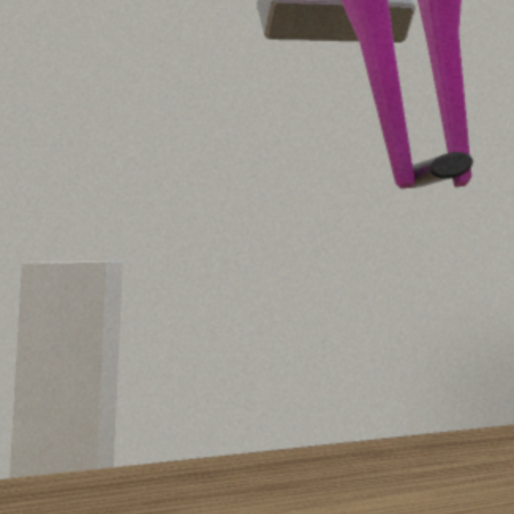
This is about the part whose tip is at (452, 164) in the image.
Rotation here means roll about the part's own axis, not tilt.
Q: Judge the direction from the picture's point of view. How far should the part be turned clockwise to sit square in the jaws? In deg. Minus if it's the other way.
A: +12

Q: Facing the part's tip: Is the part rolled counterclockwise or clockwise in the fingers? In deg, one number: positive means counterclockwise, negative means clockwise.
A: +12

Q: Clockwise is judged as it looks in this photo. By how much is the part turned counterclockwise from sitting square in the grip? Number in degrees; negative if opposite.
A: +12
